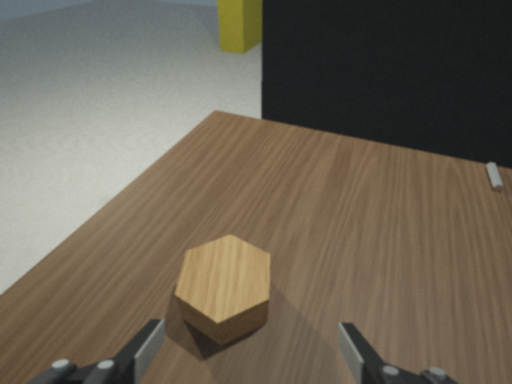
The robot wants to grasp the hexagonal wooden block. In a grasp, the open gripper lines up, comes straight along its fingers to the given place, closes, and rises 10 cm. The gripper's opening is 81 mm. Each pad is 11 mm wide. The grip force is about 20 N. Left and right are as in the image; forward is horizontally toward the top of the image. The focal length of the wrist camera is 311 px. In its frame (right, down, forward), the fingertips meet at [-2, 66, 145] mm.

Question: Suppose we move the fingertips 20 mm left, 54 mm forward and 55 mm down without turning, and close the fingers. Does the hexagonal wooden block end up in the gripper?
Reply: Yes

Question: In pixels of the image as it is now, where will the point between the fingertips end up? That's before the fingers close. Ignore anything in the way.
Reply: [223, 293]

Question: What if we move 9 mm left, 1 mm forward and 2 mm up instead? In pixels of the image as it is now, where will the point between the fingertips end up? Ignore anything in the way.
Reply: [231, 327]

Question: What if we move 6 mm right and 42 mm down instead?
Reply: [261, 366]
